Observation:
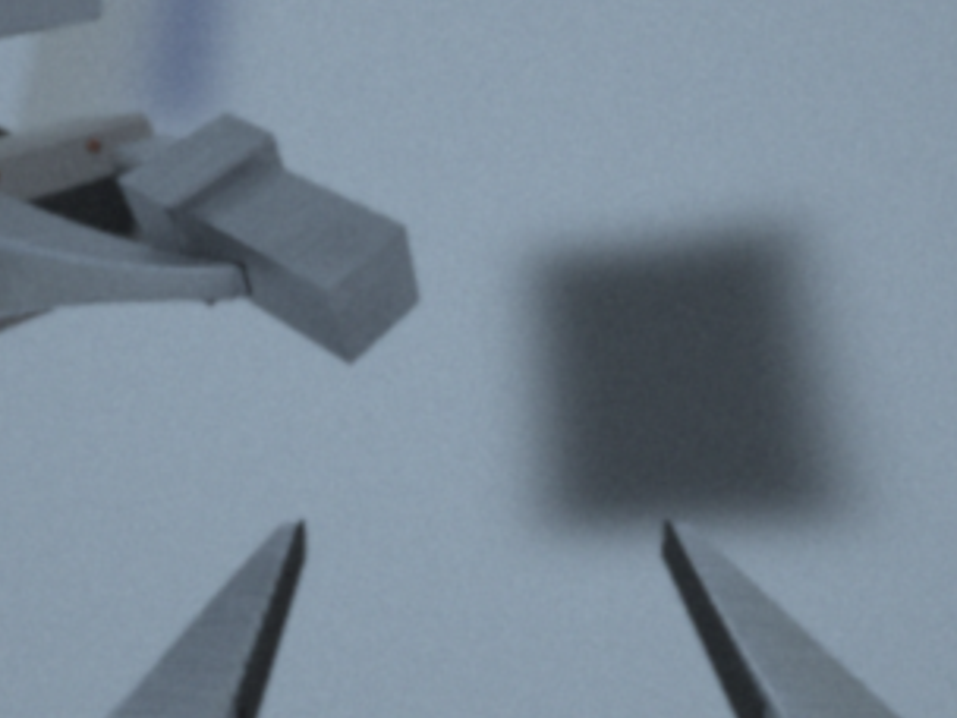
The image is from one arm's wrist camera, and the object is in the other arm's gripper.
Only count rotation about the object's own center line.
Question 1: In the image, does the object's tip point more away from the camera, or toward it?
toward

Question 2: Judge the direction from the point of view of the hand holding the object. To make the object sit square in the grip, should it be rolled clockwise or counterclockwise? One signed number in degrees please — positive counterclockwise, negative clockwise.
+15.4
